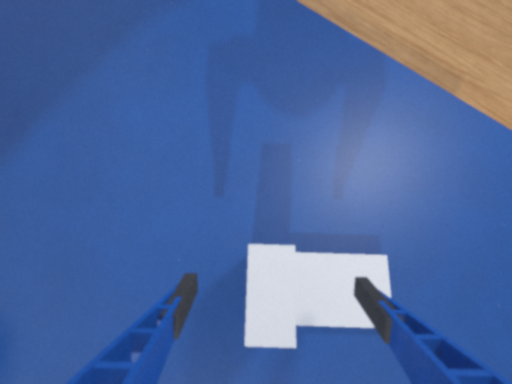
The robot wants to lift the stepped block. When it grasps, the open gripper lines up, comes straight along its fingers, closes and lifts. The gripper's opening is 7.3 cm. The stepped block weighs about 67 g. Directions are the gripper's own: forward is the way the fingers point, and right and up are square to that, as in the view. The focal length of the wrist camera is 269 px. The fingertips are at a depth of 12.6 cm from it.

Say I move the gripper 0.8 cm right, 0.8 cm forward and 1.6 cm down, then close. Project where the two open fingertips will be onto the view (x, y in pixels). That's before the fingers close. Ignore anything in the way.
(218, 304) and (362, 307)

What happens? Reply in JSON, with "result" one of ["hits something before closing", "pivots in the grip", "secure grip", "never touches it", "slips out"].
{"result": "secure grip"}

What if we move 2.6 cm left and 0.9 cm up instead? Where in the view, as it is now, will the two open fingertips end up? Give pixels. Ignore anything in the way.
(142, 264) and (299, 267)

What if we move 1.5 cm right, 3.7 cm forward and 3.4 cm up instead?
(237, 198) and (361, 200)
